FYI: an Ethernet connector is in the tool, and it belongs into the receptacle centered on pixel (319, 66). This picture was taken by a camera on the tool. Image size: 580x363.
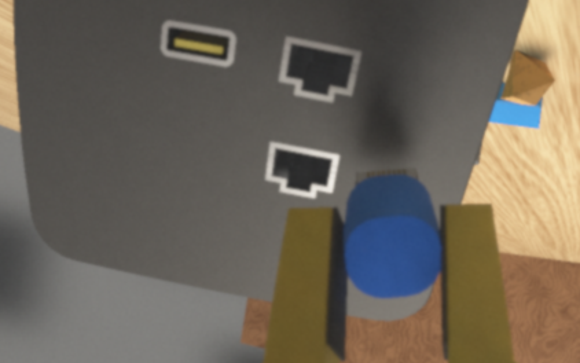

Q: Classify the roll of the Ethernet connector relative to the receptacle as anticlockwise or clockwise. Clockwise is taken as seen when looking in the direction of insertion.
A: anticlockwise

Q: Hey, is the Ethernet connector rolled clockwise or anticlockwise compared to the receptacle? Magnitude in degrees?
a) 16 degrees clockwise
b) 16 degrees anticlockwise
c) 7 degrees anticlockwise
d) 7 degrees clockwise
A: b

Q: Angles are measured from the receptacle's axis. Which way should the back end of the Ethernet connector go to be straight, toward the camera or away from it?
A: Away from the camera, by 16°.

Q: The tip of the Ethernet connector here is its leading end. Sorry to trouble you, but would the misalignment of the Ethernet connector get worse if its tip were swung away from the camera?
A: Yes

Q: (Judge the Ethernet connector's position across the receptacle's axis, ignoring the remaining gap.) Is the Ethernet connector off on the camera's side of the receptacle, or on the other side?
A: the other side

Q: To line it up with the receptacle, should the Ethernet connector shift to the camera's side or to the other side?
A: the camera's side
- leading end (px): (387, 185)
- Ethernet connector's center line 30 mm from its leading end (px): (392, 245)
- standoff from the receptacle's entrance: 5.0 mm
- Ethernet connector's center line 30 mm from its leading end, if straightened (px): (381, 289)
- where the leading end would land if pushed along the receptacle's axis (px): (388, 172)
